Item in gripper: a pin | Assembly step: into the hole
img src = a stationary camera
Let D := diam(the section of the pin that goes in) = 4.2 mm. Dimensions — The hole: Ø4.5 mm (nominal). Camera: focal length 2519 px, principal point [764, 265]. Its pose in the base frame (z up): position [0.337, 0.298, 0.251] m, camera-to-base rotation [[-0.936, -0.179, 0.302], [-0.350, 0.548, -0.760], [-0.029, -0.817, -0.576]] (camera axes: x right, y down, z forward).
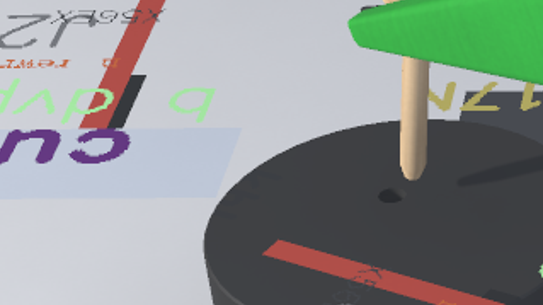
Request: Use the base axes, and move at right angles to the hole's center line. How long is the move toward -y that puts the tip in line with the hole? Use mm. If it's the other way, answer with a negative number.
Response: -1.4
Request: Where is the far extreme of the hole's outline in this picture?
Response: [391, 188]
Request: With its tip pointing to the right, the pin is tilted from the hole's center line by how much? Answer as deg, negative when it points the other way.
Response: -7
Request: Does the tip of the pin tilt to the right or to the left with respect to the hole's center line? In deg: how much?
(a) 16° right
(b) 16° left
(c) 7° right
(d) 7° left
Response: d
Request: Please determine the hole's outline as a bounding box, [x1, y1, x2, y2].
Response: [378, 187, 405, 203]
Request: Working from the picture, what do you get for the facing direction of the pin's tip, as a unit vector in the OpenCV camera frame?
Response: [-0.11, 0.78, 0.62]
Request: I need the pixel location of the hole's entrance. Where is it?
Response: [391, 195]
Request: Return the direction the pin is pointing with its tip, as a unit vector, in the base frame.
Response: [0.15, 0.00, -0.99]
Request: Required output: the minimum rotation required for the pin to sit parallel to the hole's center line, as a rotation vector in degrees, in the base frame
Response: [0, 9, 0]
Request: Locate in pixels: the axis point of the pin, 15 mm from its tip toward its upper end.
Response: [414, 98]
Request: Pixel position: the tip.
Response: [412, 175]
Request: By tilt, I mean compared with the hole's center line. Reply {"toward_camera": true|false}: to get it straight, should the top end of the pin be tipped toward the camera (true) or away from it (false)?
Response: {"toward_camera": false}
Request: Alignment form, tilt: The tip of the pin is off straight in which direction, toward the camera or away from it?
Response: The tip is off straight by 5° away from the camera.
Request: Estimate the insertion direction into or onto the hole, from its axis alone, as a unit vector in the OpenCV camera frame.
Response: [0.03, 0.82, 0.58]
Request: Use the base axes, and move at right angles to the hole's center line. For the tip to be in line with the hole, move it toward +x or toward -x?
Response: +x
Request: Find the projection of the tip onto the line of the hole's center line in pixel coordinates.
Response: [389, 175]
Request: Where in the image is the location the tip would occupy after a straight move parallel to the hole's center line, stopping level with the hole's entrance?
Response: [415, 194]
